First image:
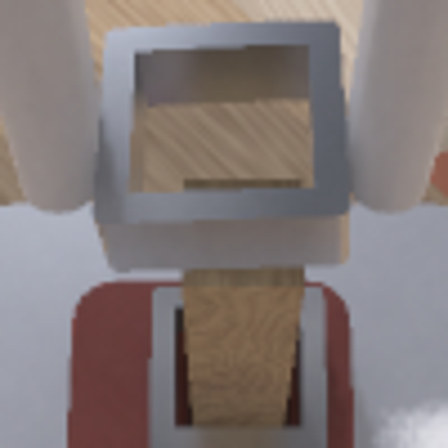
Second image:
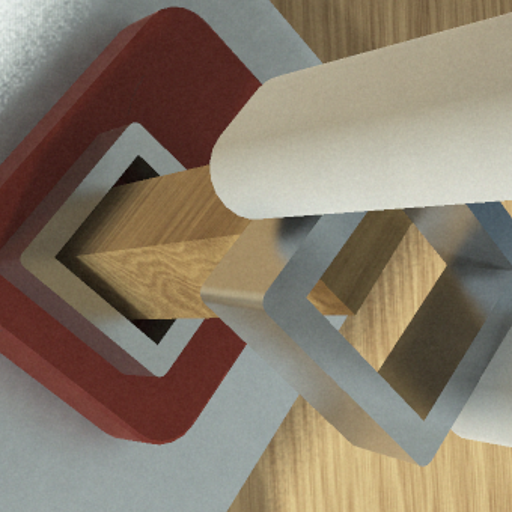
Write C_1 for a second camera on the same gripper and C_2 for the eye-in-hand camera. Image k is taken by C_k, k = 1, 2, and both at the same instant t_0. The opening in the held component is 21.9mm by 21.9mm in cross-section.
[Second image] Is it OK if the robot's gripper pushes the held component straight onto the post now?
No. Swing the held component's back end 6° up in the image, pivoting on its leading end. Shift the held component 6.2 mm up in the image and 3.5 mm away from the camera. Then slide it straight on.
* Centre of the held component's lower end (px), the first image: (228, 169)
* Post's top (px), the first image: (243, 231)
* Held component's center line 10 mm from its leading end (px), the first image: (222, 124)
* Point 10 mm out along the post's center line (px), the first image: (244, 195)
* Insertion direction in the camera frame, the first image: [0.00, 0.28, 0.96]
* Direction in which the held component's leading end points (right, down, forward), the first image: [0.07, 0.35, 0.93]
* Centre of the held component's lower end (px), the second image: (352, 275)
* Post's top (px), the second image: (346, 224)
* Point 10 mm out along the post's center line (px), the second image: (400, 218)
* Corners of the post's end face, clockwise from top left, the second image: (338, 134), (413, 220), (355, 315), (271, 230)
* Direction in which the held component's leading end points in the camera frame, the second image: [-0.68, -0.06, 0.73]
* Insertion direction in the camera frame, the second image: [-0.68, 0.04, 0.74]
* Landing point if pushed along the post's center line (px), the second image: (329, 277)
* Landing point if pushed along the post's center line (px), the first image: (227, 186)
